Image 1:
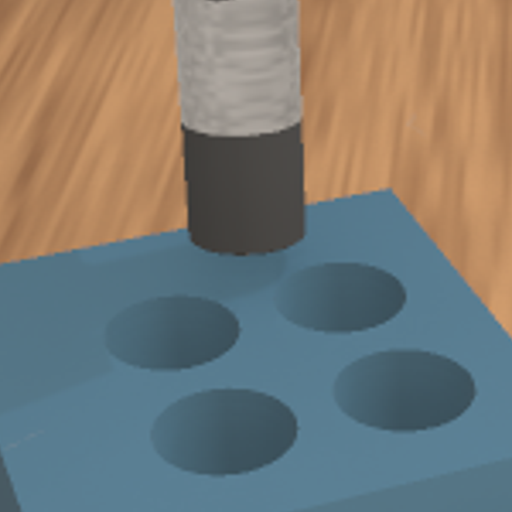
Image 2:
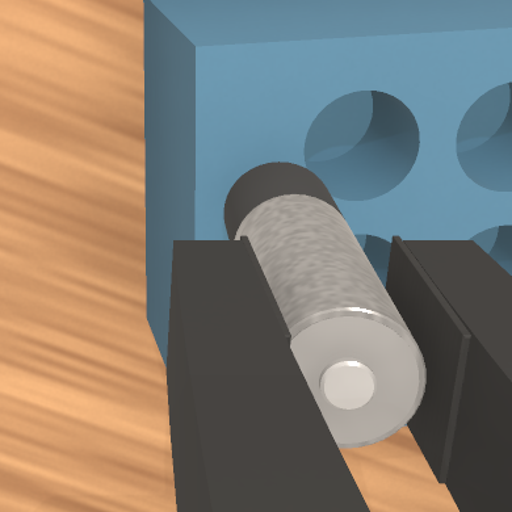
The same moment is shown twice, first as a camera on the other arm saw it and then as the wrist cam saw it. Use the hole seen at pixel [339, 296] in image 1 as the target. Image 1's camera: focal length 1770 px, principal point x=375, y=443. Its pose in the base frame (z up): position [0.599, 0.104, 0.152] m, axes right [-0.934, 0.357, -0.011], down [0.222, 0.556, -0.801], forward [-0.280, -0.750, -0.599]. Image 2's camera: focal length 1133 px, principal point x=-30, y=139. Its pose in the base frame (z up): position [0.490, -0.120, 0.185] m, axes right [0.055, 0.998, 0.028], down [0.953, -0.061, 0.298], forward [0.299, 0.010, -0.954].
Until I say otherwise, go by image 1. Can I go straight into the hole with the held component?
Not yet. Tilt the held component's back end 10 deg towards the camera, pivoting on its tip. Move the held component 10.8 mm right and 9.4 mm towards the camera. Then slide it straight in.
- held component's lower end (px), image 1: x=247, y=236
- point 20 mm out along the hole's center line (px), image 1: x=335, y=145
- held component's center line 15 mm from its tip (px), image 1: x=241, y=116
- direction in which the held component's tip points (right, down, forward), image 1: [0.02, 0.89, 0.46]
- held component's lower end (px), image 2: x=277, y=212
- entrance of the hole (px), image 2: x=361, y=146
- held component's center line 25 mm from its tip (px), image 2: x=305, y=280
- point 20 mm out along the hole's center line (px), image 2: x=421, y=197
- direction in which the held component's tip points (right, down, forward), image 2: [0.13, -0.25, 0.96]
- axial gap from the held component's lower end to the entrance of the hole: 3.3 mm
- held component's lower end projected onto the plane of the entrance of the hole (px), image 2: x=270, y=203
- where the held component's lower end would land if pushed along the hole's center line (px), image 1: x=249, y=259
